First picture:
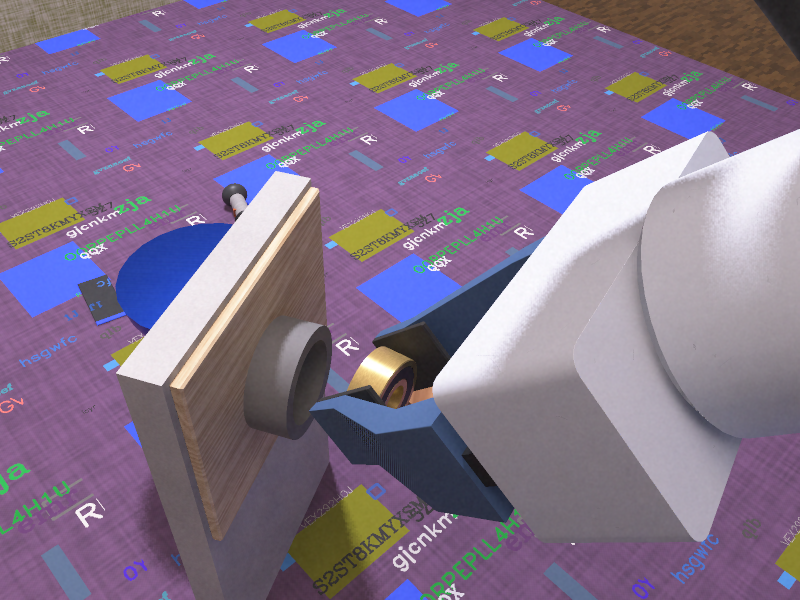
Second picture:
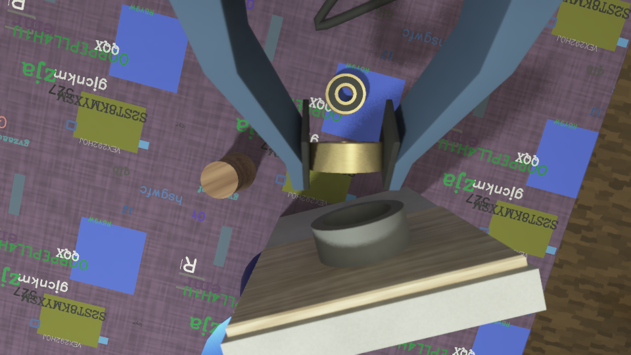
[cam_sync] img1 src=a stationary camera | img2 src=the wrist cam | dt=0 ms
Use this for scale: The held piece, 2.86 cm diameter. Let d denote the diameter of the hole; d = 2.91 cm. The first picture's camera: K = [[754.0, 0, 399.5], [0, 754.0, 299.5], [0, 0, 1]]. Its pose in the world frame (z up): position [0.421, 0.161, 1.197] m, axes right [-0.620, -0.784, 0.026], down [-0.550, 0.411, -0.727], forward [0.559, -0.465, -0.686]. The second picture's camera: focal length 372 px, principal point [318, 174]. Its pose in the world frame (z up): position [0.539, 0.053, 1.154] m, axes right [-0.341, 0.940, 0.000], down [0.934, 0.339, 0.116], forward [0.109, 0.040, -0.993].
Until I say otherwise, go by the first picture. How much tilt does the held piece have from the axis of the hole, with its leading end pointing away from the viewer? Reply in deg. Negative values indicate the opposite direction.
9
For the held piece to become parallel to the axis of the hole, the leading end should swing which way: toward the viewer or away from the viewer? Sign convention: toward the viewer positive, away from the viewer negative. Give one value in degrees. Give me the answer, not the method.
9
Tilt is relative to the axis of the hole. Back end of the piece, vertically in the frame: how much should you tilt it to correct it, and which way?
11°, up
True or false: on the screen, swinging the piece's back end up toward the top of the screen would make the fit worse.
False
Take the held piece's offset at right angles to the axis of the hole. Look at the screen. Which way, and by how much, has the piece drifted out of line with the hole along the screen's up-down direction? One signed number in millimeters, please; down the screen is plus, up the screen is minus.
-3.3 mm
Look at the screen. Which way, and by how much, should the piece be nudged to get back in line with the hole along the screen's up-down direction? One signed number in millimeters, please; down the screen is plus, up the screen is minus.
+3.3 mm
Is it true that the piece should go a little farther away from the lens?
Yes
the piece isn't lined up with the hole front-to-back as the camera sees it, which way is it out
forward, toward the camera
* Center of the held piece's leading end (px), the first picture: [366, 386]
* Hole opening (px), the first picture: [310, 382]
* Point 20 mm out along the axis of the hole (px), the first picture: [367, 397]
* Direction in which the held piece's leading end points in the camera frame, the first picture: [-0.85, -0.38, 0.36]
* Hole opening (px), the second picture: [356, 213]
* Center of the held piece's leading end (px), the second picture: [345, 169]
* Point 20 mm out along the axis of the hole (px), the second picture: [345, 167]
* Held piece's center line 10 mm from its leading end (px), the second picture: [346, 143]
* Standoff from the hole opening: 19.8 mm
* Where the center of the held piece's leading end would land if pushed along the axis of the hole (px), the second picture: [357, 216]
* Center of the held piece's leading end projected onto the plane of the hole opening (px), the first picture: [310, 371]
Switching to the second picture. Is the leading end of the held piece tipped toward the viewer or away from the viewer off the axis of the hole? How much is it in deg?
Toward, 1°
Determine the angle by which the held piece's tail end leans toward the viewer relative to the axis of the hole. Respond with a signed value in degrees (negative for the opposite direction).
-1
